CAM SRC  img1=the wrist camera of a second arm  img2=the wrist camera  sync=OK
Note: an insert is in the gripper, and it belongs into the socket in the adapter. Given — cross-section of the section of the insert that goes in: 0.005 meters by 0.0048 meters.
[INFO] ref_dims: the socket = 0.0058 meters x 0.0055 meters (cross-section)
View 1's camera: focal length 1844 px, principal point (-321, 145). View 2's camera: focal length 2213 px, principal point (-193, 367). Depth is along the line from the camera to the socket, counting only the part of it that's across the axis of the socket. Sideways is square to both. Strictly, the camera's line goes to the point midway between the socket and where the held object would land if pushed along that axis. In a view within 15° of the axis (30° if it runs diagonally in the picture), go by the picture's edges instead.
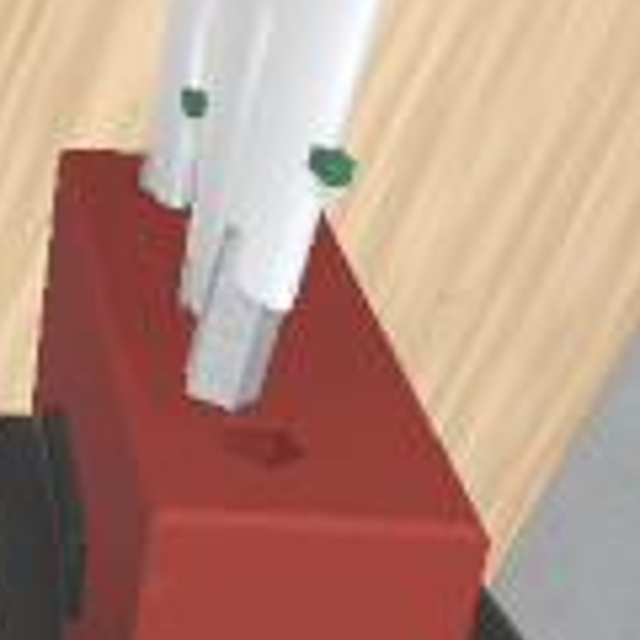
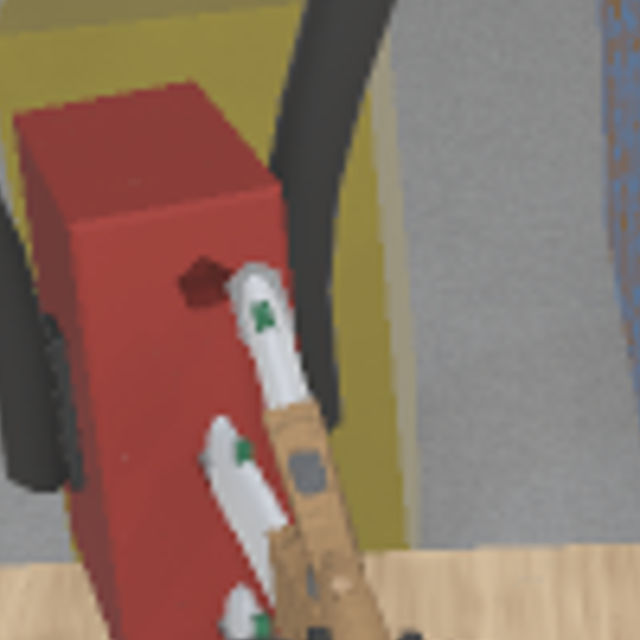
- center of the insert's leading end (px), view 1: (217, 390)
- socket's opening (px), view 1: (261, 442)
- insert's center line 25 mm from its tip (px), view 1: (316, 39)
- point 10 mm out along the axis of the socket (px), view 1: (283, 316)
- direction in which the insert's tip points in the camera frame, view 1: [-0.14, 0.92, 0.37]
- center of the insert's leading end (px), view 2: (254, 282)
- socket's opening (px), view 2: (205, 285)
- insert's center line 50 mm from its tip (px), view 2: (333, 558)
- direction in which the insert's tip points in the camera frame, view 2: [0.05, -0.46, 0.88]
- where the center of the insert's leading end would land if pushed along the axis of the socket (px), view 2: (242, 265)
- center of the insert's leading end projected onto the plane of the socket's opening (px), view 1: (207, 450)
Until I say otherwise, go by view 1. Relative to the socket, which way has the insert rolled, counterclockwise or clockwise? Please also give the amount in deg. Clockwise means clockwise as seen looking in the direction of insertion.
Hard to tell from this view: somewhere between 1° counterclockwise and 33° counterclockwise. A closer look or another angle would help.
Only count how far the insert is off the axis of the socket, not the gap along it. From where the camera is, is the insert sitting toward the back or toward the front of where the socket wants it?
front
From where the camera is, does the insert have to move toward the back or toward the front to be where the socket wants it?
back
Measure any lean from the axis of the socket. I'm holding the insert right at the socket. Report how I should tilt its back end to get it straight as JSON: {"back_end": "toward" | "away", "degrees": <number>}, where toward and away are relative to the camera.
{"back_end": "toward", "degrees": 6}
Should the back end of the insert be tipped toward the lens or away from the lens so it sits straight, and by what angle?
Toward the lens, 6°
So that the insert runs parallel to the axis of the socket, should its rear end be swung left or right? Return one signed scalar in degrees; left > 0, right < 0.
6
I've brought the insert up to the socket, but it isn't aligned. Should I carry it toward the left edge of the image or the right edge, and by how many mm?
The right edge, 3 mm
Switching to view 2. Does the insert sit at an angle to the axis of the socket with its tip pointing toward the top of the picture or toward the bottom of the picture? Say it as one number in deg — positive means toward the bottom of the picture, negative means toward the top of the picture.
-5
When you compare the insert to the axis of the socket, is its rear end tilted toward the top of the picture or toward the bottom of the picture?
down
